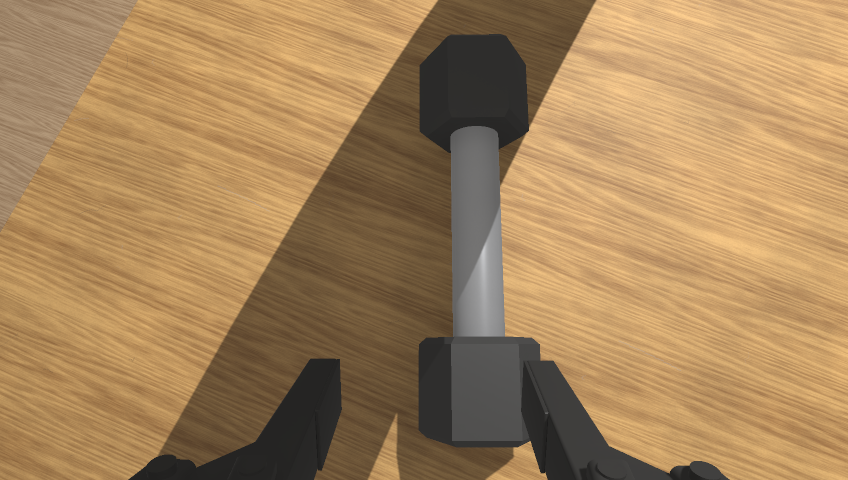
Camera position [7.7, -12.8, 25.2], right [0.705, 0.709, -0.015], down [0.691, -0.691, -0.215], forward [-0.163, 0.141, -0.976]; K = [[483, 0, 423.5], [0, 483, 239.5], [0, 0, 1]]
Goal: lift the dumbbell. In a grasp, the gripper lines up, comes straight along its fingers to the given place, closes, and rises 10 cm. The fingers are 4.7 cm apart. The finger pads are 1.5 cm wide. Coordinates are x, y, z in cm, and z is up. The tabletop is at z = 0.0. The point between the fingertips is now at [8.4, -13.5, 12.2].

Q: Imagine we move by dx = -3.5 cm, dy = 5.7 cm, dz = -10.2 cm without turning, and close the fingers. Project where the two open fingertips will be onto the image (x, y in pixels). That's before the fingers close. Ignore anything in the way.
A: [415, 231] and [511, 231]

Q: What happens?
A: It's held firmly, and lifts cleanly.
